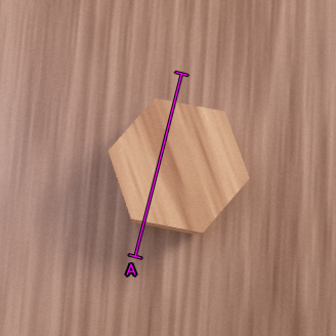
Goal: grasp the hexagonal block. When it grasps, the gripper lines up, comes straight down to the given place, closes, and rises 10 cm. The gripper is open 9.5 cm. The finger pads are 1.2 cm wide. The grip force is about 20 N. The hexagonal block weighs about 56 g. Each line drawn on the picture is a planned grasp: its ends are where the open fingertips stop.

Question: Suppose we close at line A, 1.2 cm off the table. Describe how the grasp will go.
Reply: It's held firmly, and lifts cleanly.
